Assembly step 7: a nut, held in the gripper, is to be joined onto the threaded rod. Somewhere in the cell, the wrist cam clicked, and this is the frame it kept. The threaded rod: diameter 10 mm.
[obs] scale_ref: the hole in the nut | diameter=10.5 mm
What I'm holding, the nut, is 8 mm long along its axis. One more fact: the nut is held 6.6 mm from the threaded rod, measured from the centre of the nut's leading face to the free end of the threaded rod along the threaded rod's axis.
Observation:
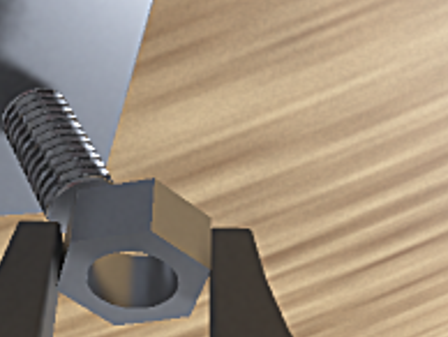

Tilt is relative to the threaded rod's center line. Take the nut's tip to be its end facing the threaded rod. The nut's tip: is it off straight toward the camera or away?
Away, by 8°.
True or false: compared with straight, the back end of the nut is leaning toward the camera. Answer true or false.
true
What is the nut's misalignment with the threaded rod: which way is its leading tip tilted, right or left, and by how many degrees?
Right, 26 degrees
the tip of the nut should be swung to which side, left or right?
left
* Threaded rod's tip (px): (84,207)
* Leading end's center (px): (136,227)
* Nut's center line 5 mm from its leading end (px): (133,258)
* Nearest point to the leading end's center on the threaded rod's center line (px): (104,243)
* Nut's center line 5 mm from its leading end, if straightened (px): (153,255)
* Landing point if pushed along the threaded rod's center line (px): (115,192)
